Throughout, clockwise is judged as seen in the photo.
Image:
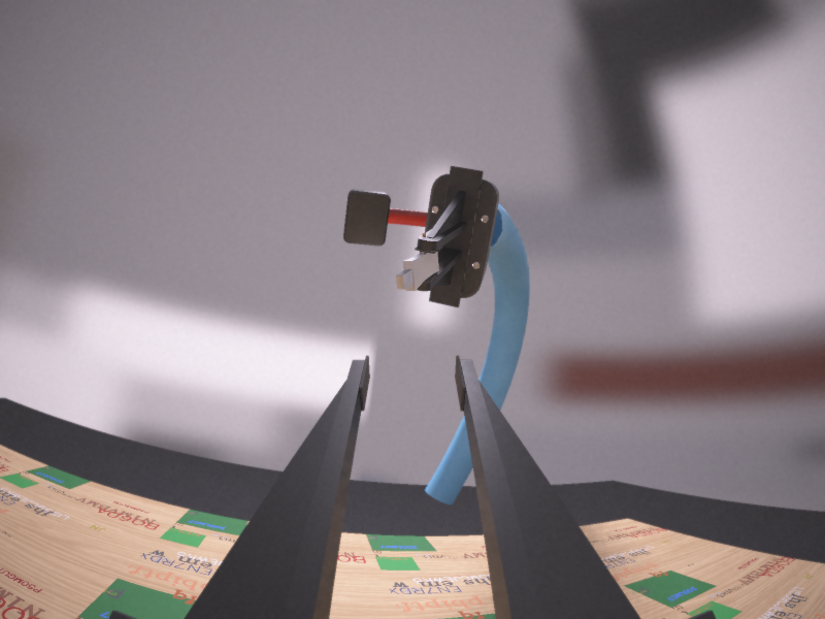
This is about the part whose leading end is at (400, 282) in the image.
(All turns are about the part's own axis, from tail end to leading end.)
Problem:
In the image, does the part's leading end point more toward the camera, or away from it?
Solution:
toward
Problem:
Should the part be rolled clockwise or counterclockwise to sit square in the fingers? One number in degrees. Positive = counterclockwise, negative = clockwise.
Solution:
-14
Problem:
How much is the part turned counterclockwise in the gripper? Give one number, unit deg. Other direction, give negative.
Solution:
14
